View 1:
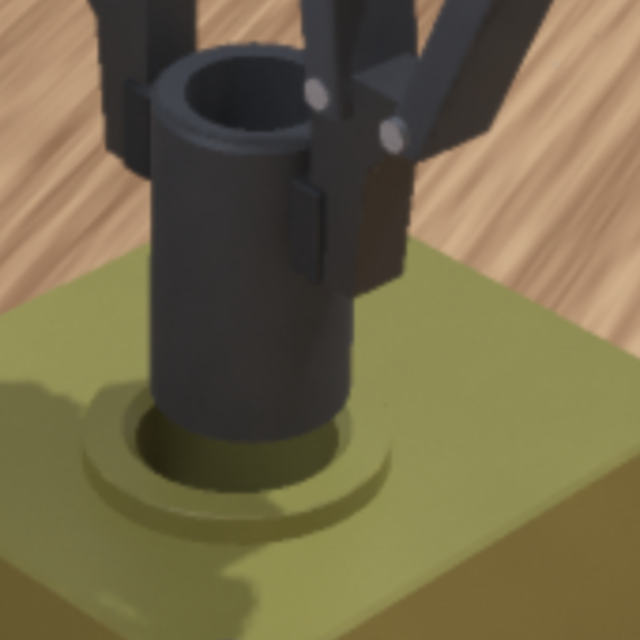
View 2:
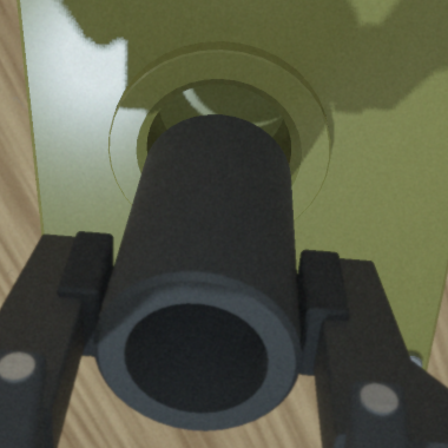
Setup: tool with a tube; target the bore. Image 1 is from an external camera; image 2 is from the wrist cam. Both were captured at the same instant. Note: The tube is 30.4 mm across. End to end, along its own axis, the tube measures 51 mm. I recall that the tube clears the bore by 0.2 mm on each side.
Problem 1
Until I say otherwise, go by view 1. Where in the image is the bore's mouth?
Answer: (237, 425)

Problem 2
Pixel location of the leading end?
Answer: (250, 382)

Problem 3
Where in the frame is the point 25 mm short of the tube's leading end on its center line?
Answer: (253, 244)

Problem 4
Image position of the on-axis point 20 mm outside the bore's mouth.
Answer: (239, 314)

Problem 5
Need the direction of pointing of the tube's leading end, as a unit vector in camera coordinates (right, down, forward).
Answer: [-0.06, 0.84, 0.54]

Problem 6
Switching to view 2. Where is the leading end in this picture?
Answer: (216, 181)

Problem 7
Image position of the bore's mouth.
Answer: (218, 154)

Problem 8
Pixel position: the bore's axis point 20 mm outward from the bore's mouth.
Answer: (214, 207)

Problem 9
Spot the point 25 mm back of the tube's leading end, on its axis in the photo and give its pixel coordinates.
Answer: (208, 253)

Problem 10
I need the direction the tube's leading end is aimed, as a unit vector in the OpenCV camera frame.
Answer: [0.09, -0.46, 0.88]

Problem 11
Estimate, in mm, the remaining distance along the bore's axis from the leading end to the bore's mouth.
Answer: 6.7 mm

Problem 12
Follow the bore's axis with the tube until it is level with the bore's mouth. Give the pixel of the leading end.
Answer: (217, 165)

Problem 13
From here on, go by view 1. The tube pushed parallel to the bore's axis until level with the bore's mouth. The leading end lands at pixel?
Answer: (250, 419)

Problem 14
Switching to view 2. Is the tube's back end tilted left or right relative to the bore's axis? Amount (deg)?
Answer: 1° left

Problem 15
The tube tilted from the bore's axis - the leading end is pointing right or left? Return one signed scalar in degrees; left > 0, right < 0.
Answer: -1

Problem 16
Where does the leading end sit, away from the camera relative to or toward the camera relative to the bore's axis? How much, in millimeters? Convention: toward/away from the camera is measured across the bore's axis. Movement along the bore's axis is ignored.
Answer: 2.5 mm away

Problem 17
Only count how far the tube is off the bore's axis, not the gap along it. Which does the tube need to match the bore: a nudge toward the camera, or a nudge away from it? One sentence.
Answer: It needs a nudge toward the camera.
